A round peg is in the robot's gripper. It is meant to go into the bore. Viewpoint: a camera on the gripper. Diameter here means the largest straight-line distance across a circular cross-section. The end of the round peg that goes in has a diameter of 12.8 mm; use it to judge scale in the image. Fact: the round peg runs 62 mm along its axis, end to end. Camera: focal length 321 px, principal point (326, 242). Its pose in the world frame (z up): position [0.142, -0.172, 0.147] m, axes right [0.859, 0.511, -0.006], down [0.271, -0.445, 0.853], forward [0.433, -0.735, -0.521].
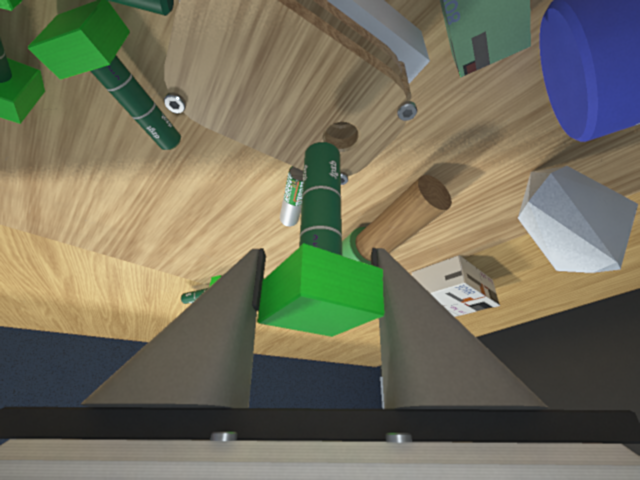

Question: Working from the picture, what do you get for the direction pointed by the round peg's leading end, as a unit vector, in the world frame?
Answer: [0.00, 0.00, -1.00]
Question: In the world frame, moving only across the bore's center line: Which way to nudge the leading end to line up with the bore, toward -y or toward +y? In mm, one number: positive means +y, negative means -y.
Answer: 2
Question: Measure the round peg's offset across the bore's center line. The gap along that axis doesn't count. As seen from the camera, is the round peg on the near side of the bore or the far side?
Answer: near
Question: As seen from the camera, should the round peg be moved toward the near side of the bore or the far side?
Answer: far
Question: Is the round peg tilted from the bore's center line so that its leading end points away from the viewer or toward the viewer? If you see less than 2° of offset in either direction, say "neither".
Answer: neither
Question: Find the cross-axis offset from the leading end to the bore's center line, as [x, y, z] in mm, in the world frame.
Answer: [7.5, 1.6, 0.0]
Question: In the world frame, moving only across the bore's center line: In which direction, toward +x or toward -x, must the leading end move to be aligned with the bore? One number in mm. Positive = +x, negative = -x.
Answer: 7
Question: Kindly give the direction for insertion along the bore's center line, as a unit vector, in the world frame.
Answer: [0.00, 0.00, -1.00]
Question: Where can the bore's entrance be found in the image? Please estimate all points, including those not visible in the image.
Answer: (341, 137)
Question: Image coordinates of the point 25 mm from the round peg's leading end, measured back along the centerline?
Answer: (321, 207)
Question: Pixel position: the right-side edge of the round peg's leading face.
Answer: (335, 152)
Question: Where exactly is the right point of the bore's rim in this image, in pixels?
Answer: (358, 137)
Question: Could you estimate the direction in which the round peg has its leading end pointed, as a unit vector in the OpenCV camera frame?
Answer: [0.01, -0.85, 0.52]
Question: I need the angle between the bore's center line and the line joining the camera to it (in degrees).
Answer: 41
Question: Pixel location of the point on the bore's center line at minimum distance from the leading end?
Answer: (342, 157)
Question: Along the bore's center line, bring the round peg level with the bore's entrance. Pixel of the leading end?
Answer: (322, 132)
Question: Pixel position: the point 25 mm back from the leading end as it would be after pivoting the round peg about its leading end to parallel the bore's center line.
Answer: (321, 207)
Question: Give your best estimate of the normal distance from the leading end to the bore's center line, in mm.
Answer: 8
